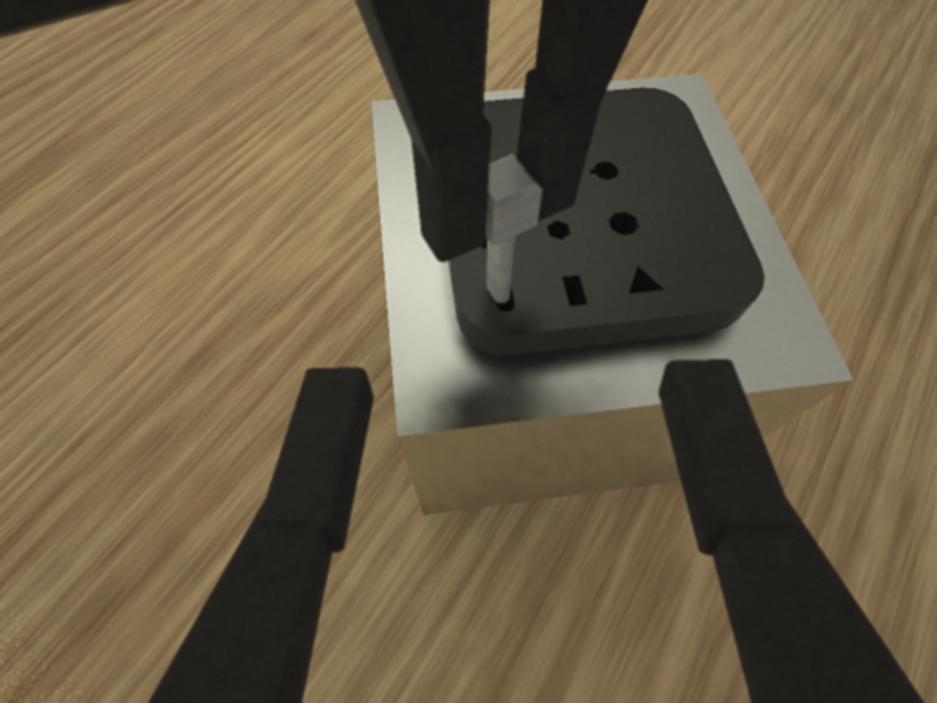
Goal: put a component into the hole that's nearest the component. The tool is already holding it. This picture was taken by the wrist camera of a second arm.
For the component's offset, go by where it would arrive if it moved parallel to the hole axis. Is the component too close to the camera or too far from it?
Too far
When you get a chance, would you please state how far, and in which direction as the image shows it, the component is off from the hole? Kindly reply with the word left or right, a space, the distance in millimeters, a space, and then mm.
left 2 mm
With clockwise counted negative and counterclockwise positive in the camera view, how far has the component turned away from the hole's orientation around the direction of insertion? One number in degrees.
+21°
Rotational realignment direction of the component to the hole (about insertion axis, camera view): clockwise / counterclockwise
clockwise
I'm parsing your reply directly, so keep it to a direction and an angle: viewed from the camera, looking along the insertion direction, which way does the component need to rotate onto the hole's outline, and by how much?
clockwise 21°
